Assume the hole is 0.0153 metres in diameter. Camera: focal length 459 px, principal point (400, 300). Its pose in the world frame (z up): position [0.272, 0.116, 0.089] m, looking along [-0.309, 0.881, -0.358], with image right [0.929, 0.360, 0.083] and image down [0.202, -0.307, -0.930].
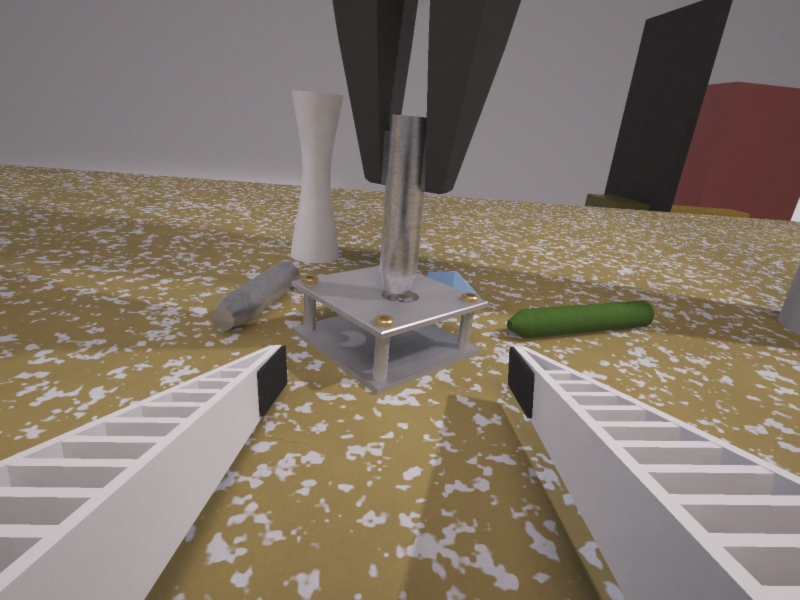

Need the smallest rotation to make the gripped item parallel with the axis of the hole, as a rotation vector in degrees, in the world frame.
[0, 0, 0]

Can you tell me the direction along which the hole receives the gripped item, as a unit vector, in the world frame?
[0.00, 0.00, -1.00]

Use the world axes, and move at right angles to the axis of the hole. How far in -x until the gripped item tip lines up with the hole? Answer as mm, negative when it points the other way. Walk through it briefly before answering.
Move right ≈ 1.6 mm, along [0.94, 0.34, 0.00]
Move away from the camera ≈ 0.7 mm, along [-0.34, 0.94, 0.00]
x: 1.6 × 0.94 + 0.7 × -0.34 = 1.3 mm
So: -1.3

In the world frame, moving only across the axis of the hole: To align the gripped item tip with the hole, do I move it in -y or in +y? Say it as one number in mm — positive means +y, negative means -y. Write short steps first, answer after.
Move right ≈ 1.6 mm, along [0.94, 0.34, 0.00]
Move away from the camera ≈ 0.7 mm, along [-0.34, 0.94, 0.00]
y: 1.6 × 0.34 + 0.7 × 0.94 = 1.2 mm
So: 1.2

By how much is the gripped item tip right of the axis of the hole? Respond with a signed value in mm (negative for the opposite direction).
-1.6

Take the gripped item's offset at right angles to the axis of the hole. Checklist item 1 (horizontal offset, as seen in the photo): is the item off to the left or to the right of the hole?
Left

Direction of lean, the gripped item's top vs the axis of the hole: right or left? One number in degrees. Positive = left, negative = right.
0

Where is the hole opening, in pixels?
(400, 295)

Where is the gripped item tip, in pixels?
(396, 289)

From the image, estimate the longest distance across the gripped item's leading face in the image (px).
24 px

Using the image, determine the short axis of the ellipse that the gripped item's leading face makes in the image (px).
8 px

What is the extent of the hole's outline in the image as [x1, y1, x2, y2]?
[381, 289, 418, 302]

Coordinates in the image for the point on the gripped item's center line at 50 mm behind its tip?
(407, 159)

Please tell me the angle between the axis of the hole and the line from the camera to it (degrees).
70°

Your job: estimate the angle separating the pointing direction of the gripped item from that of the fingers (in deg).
0°

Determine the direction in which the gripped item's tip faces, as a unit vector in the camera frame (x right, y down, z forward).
[-0.08, 0.93, 0.36]

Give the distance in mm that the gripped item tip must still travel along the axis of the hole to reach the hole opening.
2.6 mm

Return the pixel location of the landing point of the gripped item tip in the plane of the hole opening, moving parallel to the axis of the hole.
(396, 295)
